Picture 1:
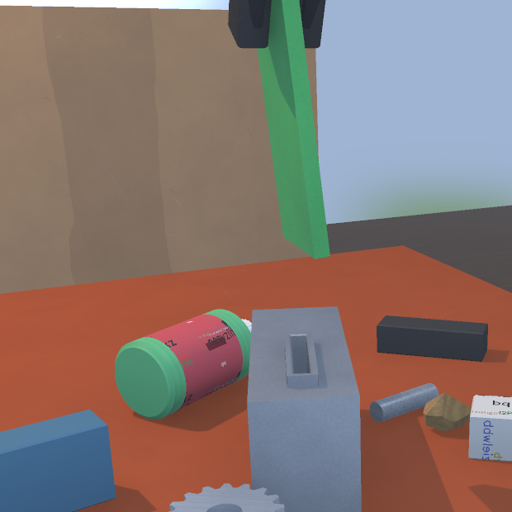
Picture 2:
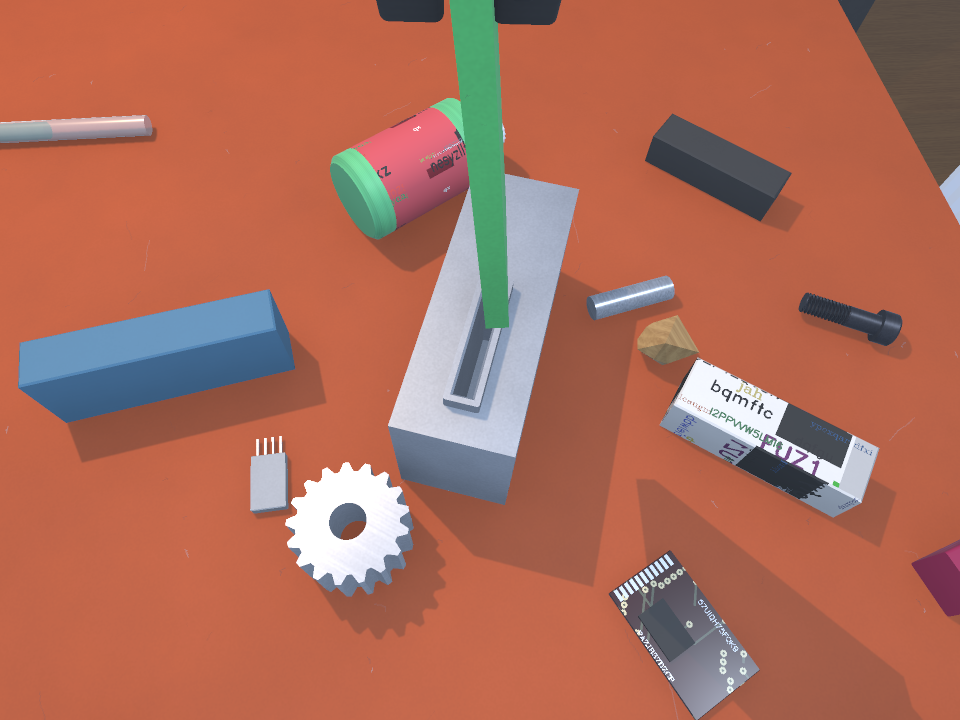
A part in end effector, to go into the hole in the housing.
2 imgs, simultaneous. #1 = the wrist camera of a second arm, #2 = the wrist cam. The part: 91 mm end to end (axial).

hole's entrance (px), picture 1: (300, 352)
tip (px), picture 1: (305, 246)
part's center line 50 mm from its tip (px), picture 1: (285, 93)
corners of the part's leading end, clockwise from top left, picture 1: (283, 237), (297, 234), (330, 256), (314, 259)
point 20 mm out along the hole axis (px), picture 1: (298, 297)
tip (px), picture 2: (496, 259)
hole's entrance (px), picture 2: (480, 335)
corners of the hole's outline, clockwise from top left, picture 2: (486, 279), (504, 283), (472, 397), (452, 392)
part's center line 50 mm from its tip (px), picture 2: (483, 76)
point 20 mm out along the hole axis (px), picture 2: (482, 297)
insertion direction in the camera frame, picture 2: [-0.03, 0.46, 0.89]
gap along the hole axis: 38 mm
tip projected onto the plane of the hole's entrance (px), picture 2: (489, 338)
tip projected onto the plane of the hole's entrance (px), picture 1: (308, 352)

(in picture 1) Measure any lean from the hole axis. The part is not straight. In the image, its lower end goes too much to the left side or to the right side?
right

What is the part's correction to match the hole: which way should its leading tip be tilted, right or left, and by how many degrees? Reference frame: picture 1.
Left, 5 degrees

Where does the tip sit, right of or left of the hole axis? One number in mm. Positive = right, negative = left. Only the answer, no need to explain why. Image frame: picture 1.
+3

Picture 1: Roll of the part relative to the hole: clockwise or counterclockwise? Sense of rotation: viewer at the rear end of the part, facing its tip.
counterclockwise

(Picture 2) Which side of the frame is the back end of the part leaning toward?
Left

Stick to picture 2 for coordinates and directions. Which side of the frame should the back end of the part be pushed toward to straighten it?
Right
